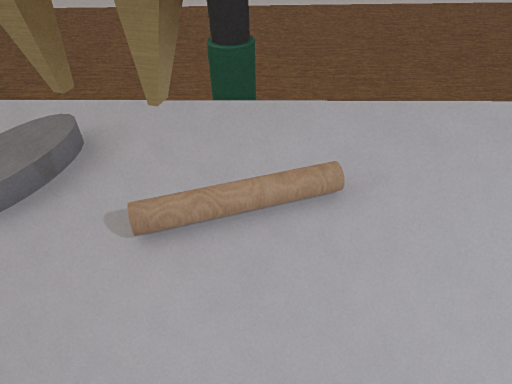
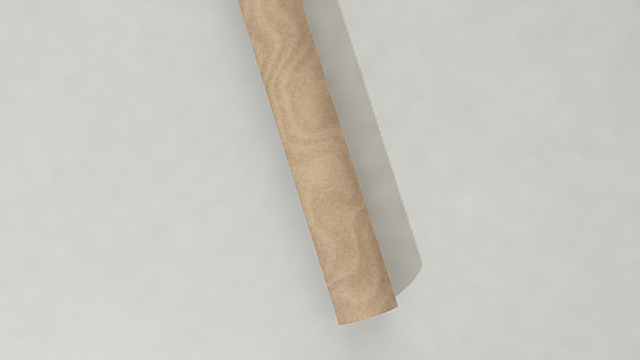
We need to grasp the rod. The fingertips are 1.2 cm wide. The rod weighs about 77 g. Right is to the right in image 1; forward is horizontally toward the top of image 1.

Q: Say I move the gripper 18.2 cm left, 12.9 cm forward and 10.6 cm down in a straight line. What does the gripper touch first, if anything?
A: The oval solid steel block
